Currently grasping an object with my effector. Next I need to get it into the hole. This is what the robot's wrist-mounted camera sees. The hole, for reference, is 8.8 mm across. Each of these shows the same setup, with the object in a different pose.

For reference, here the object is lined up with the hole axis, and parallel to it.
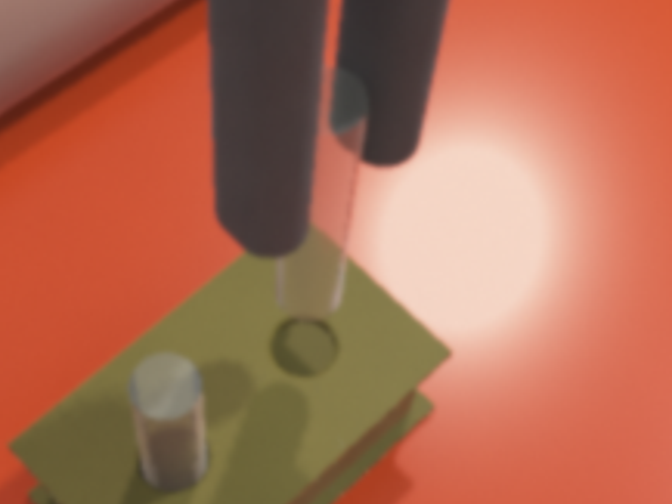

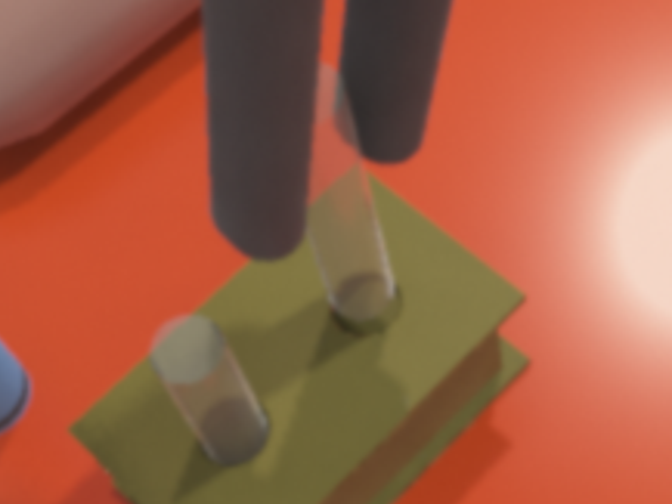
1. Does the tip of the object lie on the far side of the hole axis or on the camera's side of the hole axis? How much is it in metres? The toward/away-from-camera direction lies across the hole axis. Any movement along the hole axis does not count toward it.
0.0000 m

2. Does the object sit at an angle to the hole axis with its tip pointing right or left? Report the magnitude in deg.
0.1° right

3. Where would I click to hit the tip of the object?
(361, 293)

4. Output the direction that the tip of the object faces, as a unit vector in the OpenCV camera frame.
[0.14, 0.50, 0.86]

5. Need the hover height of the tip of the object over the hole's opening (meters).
0.0029

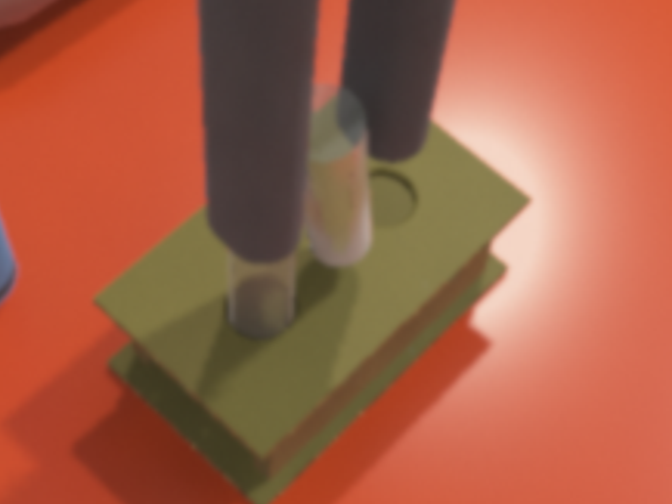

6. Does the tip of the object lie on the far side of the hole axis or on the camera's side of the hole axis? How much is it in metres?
0.0099 m to the camera's side

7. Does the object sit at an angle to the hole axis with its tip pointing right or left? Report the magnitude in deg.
3.3° right

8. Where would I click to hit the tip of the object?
(339, 237)

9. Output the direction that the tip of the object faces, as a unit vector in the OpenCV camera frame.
[0.02, 0.27, 0.96]

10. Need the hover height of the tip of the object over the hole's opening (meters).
0.0050
